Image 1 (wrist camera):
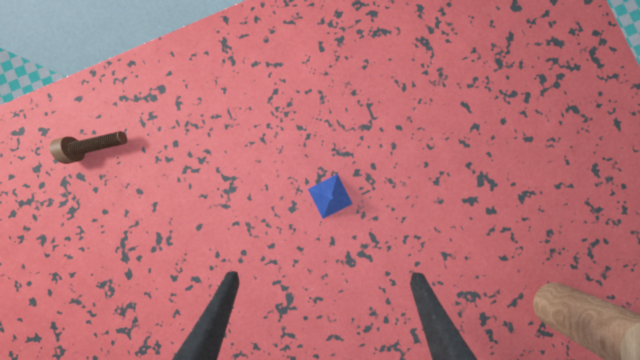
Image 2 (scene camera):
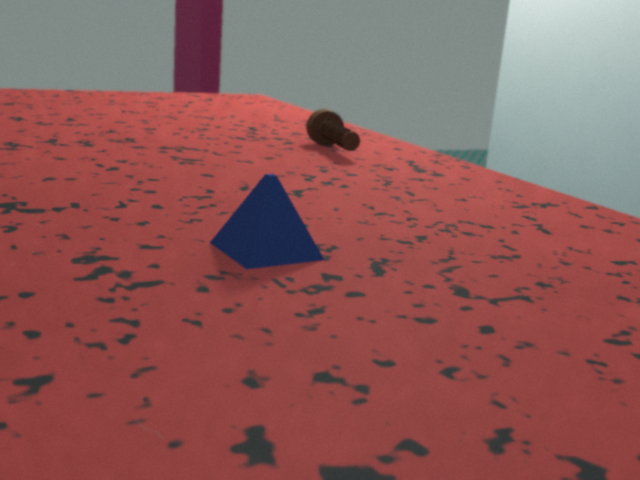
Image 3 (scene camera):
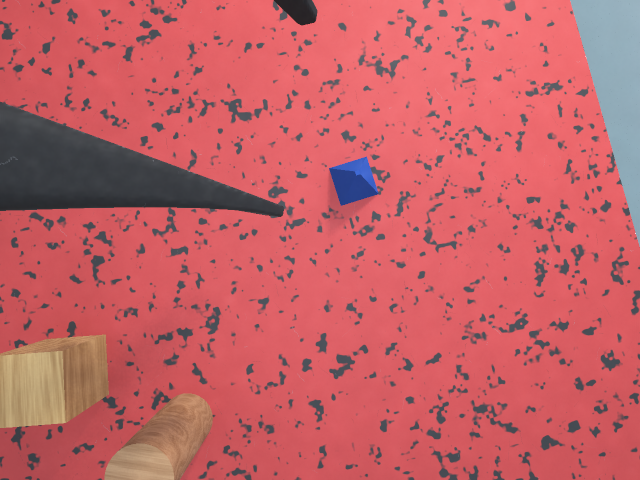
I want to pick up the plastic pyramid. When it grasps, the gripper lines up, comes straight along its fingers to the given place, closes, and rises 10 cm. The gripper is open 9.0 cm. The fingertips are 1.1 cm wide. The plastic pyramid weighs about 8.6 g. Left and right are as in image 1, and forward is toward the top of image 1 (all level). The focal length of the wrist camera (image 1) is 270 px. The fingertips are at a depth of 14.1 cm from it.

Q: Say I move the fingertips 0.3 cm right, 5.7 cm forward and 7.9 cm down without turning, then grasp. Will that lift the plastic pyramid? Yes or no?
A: No

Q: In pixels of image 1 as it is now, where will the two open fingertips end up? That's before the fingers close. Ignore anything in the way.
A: [273, 177] and [383, 177]

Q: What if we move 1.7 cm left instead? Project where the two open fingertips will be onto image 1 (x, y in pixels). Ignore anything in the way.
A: [206, 277] and [378, 278]

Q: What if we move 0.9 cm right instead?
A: [255, 277] and [428, 278]

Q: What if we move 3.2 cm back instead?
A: [238, 340] and [411, 341]
